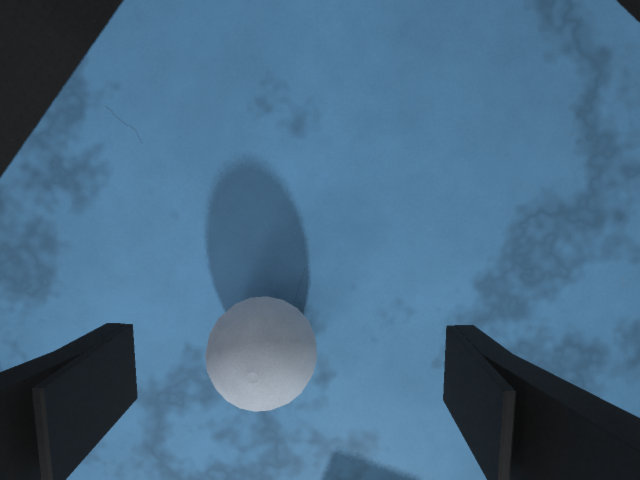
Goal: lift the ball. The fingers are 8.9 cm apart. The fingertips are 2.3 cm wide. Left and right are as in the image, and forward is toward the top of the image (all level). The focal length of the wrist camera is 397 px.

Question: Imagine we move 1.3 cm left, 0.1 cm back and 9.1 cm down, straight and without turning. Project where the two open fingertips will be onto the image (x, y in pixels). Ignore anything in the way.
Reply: [194, 286] and [366, 287]

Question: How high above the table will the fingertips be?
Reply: 1.7 cm

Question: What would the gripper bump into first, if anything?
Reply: Nothing

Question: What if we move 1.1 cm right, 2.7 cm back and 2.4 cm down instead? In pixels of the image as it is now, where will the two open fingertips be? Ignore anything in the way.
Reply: [201, 402] and [450, 404]

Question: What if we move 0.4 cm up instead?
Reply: [129, 367] and [448, 369]
